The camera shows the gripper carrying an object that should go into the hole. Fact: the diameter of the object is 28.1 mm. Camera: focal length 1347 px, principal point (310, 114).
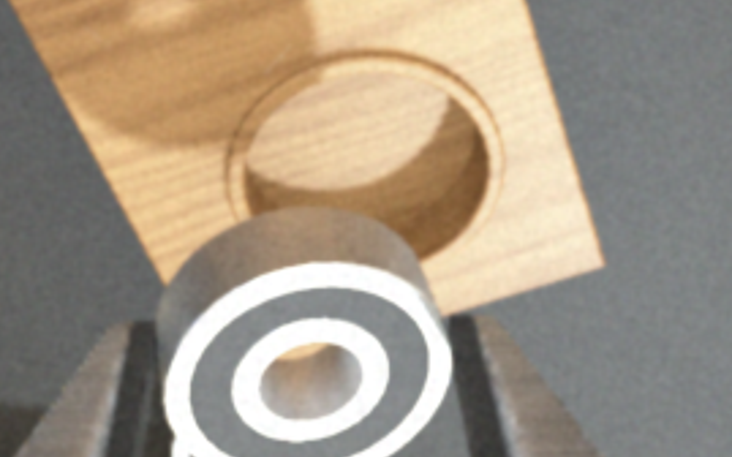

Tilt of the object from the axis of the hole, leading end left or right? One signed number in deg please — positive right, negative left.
-7
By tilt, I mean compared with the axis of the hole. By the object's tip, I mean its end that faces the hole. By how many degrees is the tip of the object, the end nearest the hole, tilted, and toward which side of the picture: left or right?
7° to the left
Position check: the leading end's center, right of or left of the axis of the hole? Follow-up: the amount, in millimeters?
left, 9.7 mm
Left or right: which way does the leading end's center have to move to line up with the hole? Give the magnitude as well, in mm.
right, 9.7 mm
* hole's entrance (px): (366, 179)
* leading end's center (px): (293, 319)
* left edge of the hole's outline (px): (244, 195)
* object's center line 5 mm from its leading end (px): (302, 352)
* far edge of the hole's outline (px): (376, 274)
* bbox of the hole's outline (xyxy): [243, 74, 487, 275]
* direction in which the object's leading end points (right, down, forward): [-0.19, -0.53, 0.83]
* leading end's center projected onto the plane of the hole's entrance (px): (283, 185)
